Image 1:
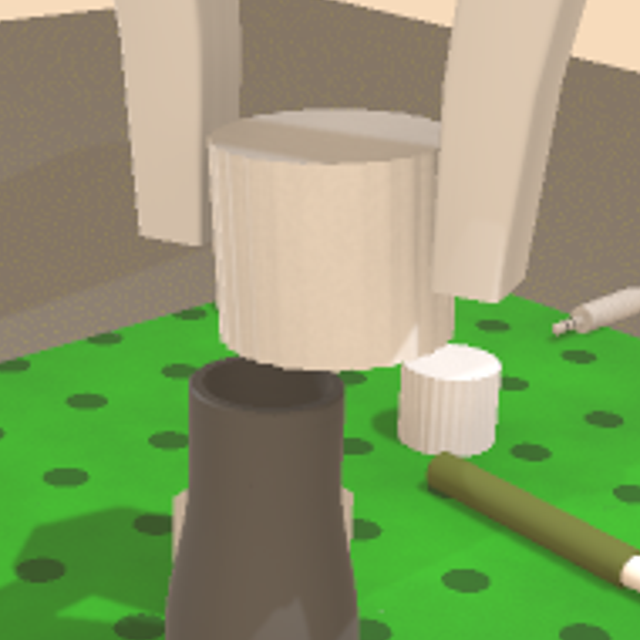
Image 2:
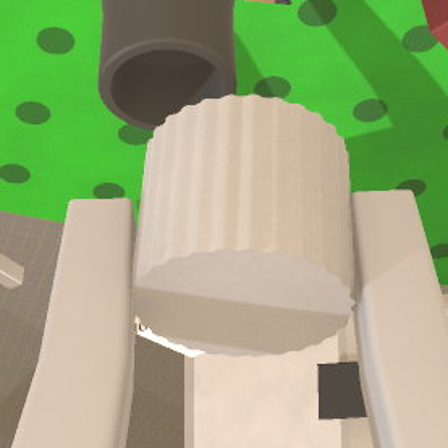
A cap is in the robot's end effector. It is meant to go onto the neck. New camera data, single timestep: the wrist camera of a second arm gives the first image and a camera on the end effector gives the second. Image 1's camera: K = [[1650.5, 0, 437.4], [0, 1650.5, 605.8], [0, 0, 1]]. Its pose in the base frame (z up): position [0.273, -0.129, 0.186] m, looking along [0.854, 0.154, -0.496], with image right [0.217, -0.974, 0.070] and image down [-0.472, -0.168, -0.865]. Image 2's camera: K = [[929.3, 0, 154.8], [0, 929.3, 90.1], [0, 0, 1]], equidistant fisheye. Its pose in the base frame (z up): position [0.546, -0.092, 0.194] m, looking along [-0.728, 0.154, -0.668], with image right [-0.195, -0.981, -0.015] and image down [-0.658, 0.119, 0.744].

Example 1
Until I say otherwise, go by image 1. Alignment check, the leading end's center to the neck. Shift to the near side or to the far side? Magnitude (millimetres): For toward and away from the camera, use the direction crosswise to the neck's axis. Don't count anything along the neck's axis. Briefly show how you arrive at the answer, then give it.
Image 1: leading end at [337, 330], neck at [267, 382]
Image 2: leading end at [247, 161], neck at [167, 89]
Let g be the gap along the axis, d the offset away from image 1's camera, and s the offset to the right in image 1
s ≈ 8.1 mm
In image 1 it looks 6.2 mm out along the axis: 0.92 g + 0.38 d - 0.01 s = 6.2
In image 2 it looks 9.5 mm out along the axis: 0.74 g - 0.6 d - 0.3 s = 9.5
Solving: g = 10.0 mm, d = -7.6 mm
Answer: 7.6 mm to the far side
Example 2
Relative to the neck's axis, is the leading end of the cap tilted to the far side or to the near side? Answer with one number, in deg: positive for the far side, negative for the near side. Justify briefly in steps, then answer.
Leading end at [337, 330]
20 mm back along its center line: [332, 154]
If it were straight, that would be at [345, 156]
The difference has a component of 1.4 px to the far side
At about 2.43 px/mm, that's 1.4 / 2.43 = 0.6 mm
Its tail end leans asin(0.6 / 20) = 2° that way, so its leading end points to the near side
Answer: -2
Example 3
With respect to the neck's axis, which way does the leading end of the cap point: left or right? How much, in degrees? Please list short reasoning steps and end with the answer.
Leading end at [337, 330]
20 mm back along its center line: [332, 154]
If it were straight, that would be at [345, 156]
The difference has a component of 12.3 px left
At about 9.19 px/mm, that's 12.3 / 9.19 = 1.3 mm
Its tail end leans asin(1.3 / 20) = 4° that way, so its leading end points right
Answer: 4° right
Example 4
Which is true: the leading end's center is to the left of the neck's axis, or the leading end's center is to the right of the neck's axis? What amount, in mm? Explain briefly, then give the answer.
Leading end at [337, 330], neck at [267, 382]
Gap along the axis ≈ 9.9 mm
Pushed straight on, it lands at [334, 410]
Its miss has a component of 67.6 px right
Scale that way ≈ 8.38 px/mm
Offset = 67.6 / 8.38 = 8.1 mm
Answer: 8.1 mm right
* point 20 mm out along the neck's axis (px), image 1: [270, 220]
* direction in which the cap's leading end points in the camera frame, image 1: [0.00, 0.88, 0.48]
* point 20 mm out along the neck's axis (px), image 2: [166, 210]
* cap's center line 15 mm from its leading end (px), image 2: [243, 258]
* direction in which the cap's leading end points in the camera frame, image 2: [0.09, -0.74, 0.66]
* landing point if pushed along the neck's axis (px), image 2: [243, 105]
